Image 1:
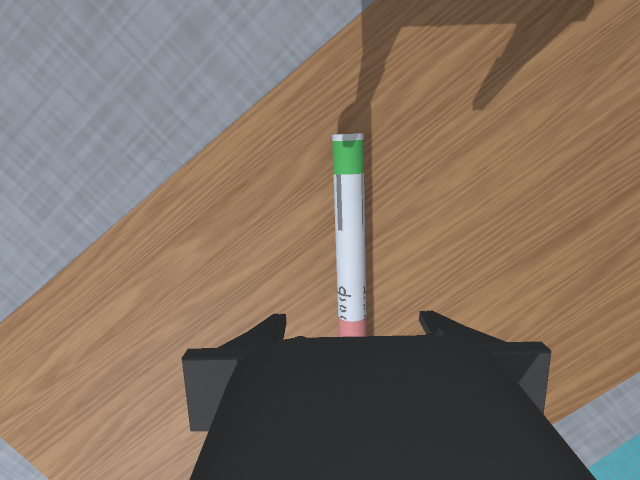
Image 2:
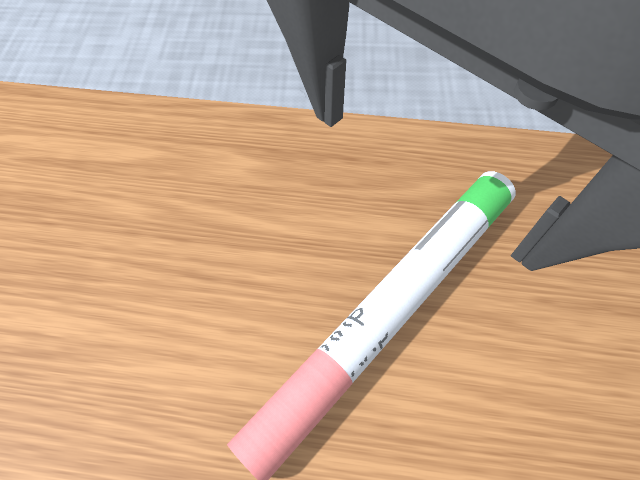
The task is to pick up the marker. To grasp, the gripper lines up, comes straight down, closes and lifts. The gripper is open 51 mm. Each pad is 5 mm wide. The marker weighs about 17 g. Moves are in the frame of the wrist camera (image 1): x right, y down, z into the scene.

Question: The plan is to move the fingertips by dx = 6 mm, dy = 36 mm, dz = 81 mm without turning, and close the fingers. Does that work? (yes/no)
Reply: yes

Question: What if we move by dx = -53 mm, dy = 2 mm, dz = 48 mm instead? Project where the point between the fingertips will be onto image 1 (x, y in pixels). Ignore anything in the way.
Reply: (240, 302)

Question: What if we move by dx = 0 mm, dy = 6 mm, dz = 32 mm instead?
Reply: (346, 317)
